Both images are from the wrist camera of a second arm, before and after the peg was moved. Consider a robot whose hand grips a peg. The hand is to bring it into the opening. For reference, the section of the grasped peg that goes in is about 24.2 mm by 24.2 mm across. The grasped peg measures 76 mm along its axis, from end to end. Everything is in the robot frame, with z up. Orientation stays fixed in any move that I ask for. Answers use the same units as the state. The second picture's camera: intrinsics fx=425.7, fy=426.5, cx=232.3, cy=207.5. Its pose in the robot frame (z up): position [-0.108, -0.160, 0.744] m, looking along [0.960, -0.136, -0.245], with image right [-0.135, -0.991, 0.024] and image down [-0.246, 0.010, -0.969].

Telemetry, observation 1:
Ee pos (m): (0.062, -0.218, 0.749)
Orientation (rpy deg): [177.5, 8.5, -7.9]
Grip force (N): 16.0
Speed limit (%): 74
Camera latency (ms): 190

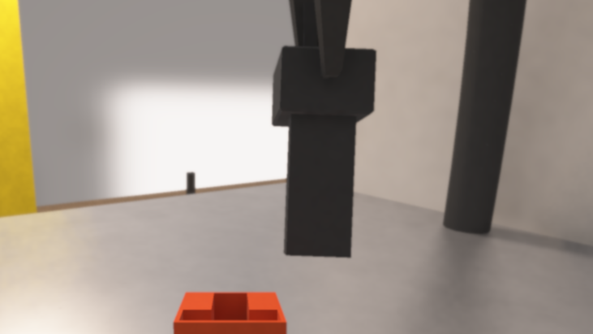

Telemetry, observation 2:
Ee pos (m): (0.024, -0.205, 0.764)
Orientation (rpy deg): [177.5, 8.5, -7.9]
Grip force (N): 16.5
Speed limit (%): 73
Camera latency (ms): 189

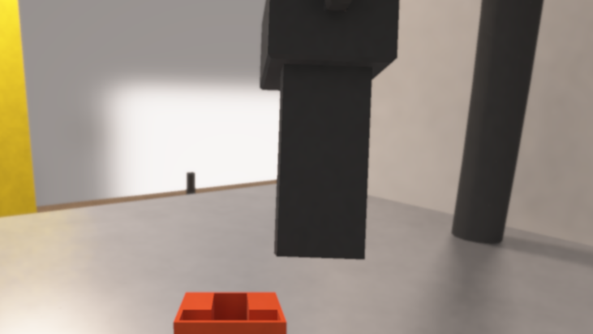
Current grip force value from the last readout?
16.5 N

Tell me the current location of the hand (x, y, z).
(0.024, -0.205, 0.764)

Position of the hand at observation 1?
(0.062, -0.218, 0.749)

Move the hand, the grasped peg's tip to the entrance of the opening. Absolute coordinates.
(0.014, -0.179, 0.753)
